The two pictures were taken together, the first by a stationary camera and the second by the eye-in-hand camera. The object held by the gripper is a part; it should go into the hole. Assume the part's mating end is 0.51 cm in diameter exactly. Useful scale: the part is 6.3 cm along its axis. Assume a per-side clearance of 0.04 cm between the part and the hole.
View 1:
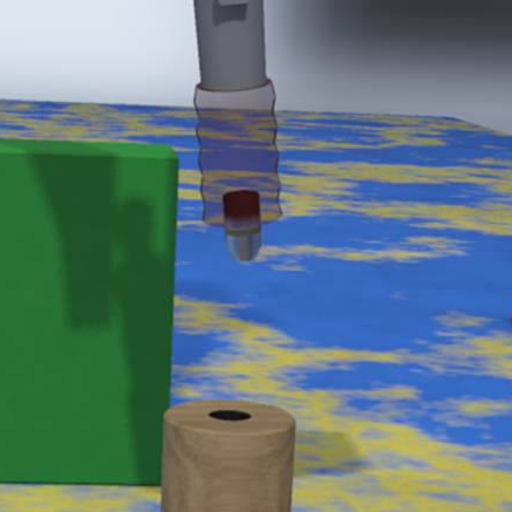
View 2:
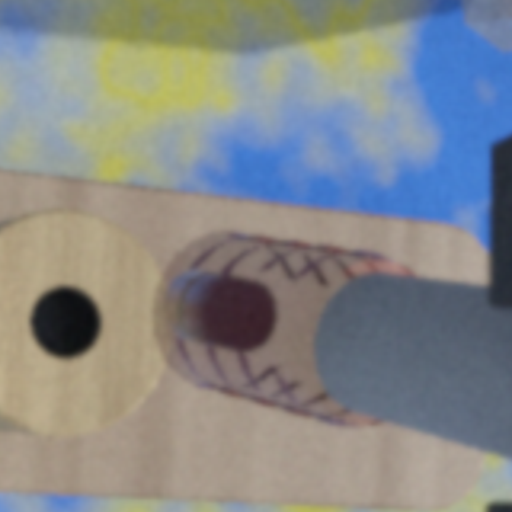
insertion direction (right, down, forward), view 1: [-0.04, 0.98, 0.19]
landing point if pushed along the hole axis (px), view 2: (86, 314)
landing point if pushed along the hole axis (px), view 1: (237, 418)
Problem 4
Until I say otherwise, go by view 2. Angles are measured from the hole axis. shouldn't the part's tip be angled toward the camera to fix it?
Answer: no
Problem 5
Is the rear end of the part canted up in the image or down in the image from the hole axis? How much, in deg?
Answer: down, 9°
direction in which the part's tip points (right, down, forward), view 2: [-0.57, -0.14, 0.81]
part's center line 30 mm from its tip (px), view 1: (231, 44)
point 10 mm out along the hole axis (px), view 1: (233, 347)
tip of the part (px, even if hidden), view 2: (181, 302)
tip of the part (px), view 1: (244, 257)
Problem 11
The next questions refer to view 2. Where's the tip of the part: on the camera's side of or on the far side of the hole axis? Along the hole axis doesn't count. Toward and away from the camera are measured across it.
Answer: far side
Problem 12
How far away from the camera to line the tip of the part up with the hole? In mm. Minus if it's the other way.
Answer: -2
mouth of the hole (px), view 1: (229, 415)
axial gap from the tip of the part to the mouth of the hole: 23 mm
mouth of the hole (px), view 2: (66, 322)
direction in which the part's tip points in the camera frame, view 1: [0.07, 0.93, 0.35]
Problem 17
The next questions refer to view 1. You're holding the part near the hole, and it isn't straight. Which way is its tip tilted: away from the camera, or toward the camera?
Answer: away
